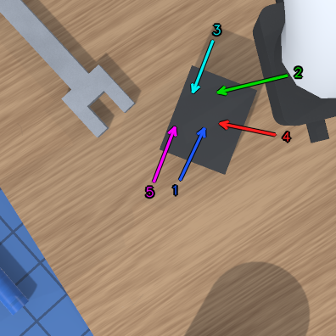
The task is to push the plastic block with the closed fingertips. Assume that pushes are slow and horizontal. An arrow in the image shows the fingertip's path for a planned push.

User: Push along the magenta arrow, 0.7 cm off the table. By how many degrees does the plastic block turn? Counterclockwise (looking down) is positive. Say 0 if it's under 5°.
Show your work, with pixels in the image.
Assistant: The push goes from [154, 181] to [174, 127].
In the image, it goes mostly up.
The center of mass is at [208, 120].
The push's line passes left of the center of mass.
Pushing up, left of the center of mass, turns it clockwise.
Answer: -26
